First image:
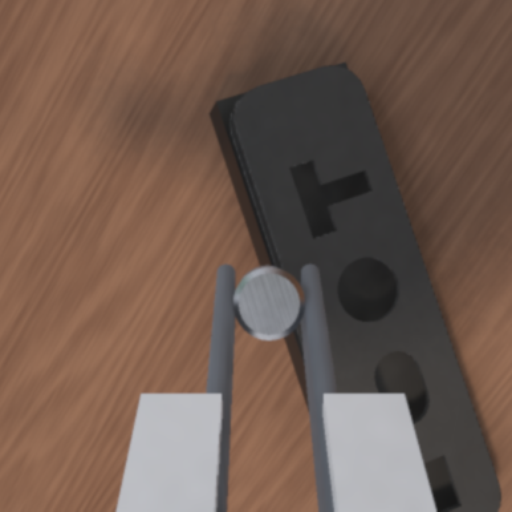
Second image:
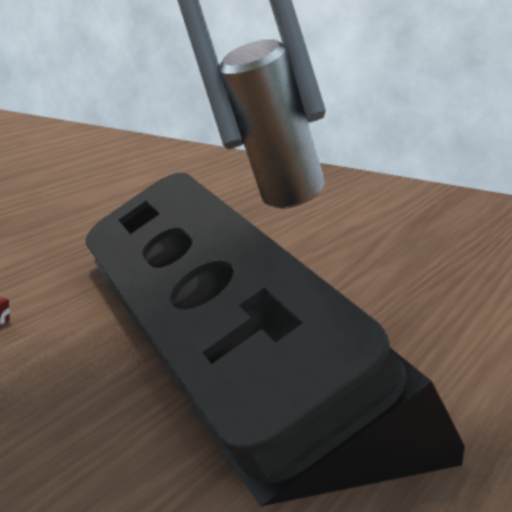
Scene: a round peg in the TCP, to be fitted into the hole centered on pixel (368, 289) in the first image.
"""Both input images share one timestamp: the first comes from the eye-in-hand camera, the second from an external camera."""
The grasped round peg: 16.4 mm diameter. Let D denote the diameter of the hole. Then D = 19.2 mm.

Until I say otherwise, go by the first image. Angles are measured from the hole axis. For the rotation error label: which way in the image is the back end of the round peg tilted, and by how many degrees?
Left, 10°
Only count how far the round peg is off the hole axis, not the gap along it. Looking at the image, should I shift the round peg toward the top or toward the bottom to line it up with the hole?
Shift it toward the top of the image.
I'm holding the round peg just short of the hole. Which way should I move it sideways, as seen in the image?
Right.
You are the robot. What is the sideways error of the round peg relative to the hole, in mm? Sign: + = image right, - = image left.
-32.9 mm
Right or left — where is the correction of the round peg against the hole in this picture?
Right
